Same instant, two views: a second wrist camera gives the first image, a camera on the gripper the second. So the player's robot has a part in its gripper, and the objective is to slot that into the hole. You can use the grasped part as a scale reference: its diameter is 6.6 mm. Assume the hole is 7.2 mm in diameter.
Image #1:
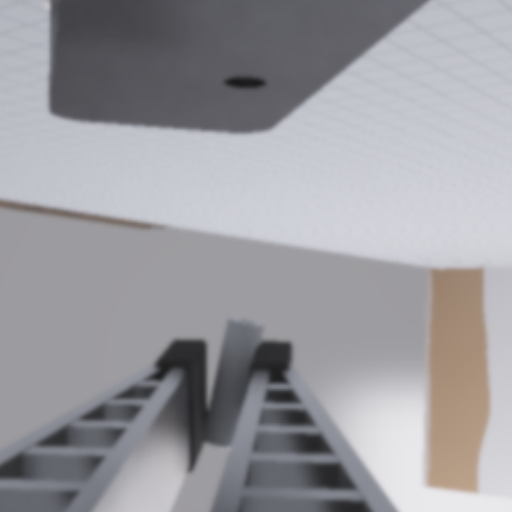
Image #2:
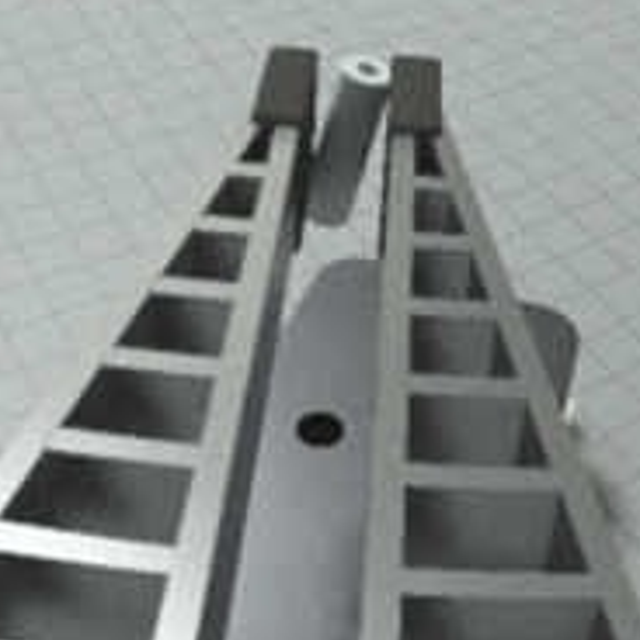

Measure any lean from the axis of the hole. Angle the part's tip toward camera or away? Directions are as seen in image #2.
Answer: away
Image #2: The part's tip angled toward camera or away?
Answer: toward
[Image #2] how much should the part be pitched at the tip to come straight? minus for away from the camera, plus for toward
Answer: -6.1°
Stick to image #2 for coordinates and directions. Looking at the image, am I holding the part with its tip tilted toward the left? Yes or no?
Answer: Yes
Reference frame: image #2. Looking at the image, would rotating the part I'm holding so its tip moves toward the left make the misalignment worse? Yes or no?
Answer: Yes
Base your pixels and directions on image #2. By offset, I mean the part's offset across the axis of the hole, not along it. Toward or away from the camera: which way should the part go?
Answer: Toward the camera
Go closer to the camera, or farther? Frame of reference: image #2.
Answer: Closer.
